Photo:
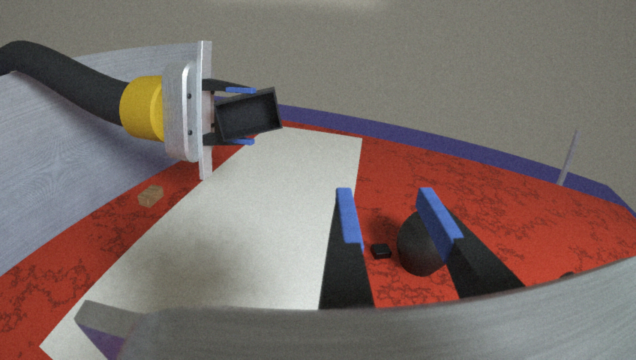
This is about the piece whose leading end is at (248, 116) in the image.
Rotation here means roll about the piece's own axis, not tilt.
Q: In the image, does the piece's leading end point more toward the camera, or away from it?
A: toward
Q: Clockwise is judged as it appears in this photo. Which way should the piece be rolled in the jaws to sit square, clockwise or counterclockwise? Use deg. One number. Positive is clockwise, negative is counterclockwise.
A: 15
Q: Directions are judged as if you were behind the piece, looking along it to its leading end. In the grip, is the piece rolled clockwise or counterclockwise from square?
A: clockwise
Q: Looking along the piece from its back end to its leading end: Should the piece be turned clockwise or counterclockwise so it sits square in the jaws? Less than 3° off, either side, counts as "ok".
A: counterclockwise
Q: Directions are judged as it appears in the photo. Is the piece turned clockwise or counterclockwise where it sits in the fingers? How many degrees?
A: 15° counterclockwise
